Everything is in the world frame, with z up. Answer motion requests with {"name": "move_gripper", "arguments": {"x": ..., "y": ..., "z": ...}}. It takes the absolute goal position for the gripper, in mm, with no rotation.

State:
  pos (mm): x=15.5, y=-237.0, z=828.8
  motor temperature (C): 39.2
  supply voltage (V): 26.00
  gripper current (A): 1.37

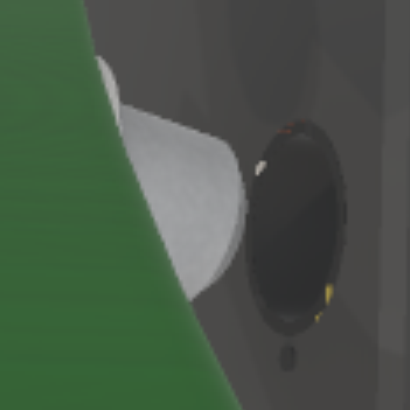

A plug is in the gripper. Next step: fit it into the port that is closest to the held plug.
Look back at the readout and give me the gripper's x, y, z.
x=15.5, y=-237.0, z=828.8

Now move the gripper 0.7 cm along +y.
{"name": "move_gripper", "arguments": {"x": 15.5, "y": -230.0, "z": 828.8}}

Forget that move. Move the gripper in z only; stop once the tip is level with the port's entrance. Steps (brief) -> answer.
Now at x=15.5, y=-237.0, z=828.8
Move by x=0.0, y=0.0, z=-6.5
x: 15.5 + 0.0 = 15.5
y: -237.0 + 0.0 = -237.0
z: 828.8 - 6.5 = 822.3
Answer: {"name": "move_gripper", "arguments": {"x": 15.5, "y": -237.0, "z": 822.3}}
